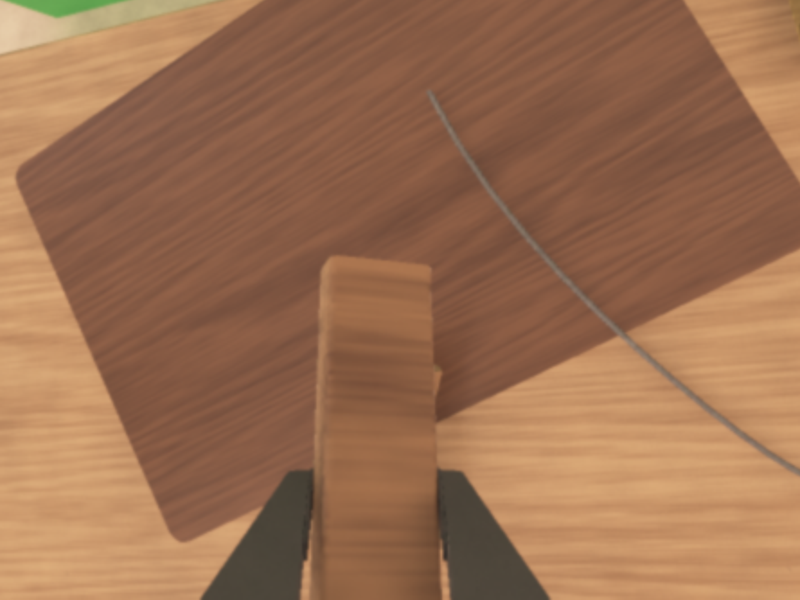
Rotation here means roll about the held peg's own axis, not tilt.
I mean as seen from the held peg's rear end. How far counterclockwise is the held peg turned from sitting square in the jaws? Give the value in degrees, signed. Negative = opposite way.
-16
